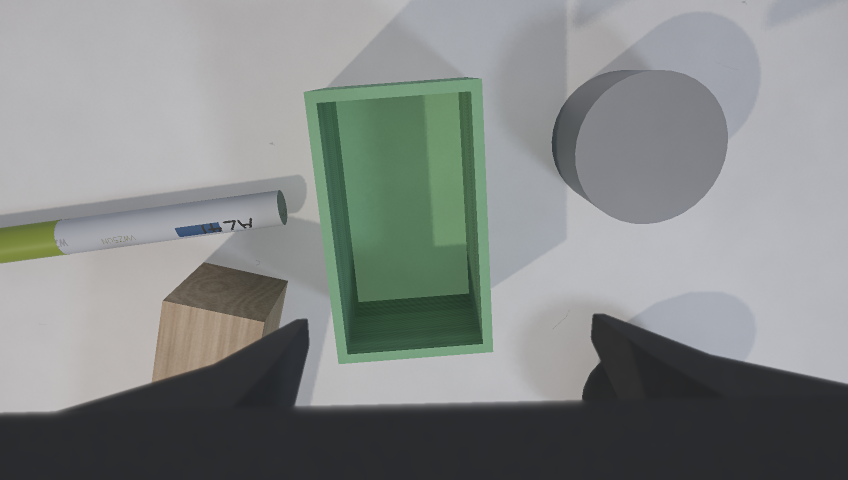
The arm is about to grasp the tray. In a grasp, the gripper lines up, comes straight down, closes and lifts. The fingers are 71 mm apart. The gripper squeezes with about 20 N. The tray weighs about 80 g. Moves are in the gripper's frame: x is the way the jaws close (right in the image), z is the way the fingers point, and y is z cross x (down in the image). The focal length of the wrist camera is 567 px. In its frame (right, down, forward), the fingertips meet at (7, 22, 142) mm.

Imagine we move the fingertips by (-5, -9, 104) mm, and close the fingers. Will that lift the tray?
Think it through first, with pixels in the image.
Open fingertips: (337, 204) and (505, 202)
Their height above the table: 28 mm
Way in: a finger hits the tray at (328, 229).
Answer: No
